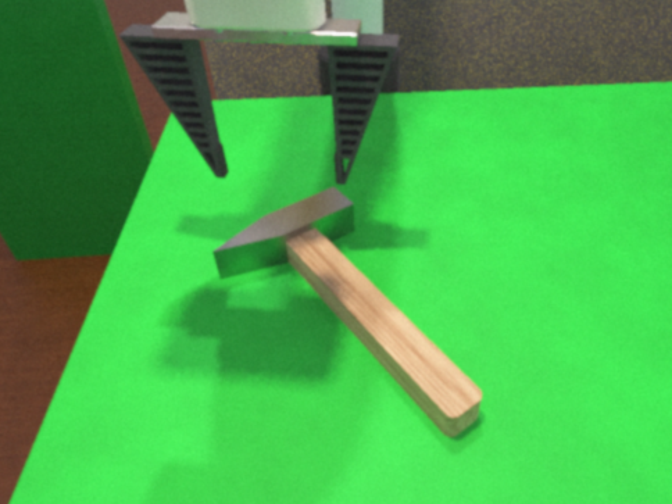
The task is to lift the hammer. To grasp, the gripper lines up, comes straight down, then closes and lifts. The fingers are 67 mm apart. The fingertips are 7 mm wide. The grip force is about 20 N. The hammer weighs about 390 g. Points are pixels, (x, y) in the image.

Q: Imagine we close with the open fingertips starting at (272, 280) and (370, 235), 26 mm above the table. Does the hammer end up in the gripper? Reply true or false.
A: false
